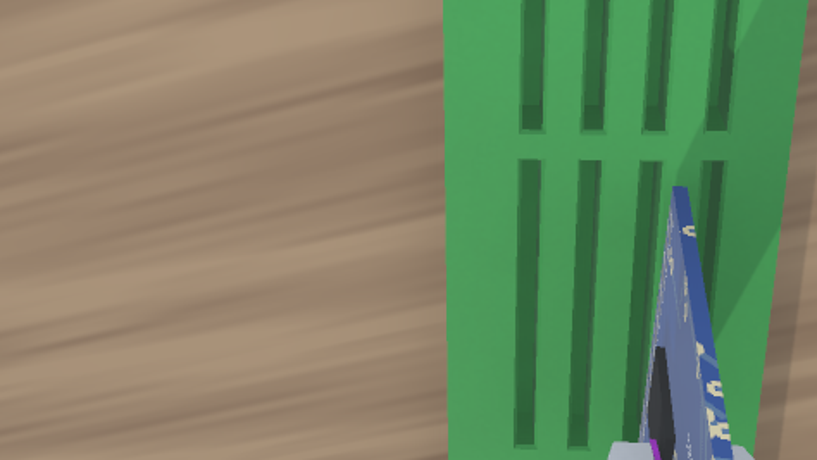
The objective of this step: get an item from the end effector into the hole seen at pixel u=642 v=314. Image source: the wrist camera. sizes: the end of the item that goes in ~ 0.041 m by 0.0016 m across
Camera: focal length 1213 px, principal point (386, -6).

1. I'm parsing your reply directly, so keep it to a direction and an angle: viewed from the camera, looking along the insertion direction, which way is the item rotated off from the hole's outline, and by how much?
clockwise 3°
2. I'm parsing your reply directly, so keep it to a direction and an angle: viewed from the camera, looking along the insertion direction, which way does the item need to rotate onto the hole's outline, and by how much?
counterclockwise 3°
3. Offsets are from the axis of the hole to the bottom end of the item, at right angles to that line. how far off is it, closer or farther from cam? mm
farther, 3 mm
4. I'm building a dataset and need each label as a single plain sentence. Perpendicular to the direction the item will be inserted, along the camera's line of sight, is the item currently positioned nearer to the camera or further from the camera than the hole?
It is positioned further from the camera.
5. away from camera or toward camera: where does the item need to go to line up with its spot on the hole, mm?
toward camera, 3 mm
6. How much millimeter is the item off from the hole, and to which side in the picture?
2 mm to the right
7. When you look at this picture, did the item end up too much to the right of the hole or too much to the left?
right
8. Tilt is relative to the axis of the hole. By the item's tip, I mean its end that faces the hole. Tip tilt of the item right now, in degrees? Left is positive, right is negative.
-4°
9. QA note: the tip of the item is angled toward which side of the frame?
Right
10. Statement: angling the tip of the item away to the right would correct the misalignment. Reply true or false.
false
